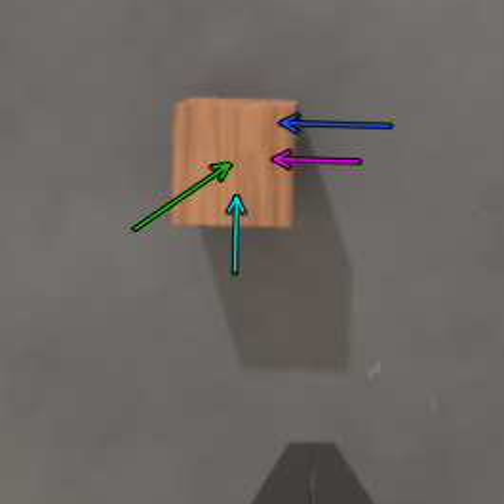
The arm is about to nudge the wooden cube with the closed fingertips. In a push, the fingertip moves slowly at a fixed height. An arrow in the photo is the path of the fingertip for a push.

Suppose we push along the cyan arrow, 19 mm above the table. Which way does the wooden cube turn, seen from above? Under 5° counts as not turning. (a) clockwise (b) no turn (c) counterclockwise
b
